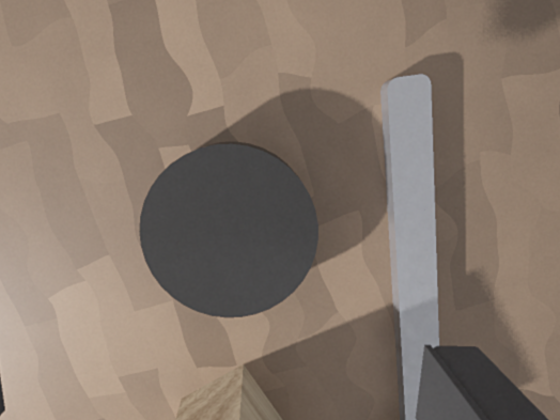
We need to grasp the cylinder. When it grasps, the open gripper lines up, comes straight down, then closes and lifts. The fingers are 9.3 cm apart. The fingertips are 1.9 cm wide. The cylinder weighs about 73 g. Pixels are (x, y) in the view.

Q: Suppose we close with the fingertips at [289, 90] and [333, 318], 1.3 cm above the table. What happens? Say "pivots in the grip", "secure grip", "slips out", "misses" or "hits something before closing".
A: slips out
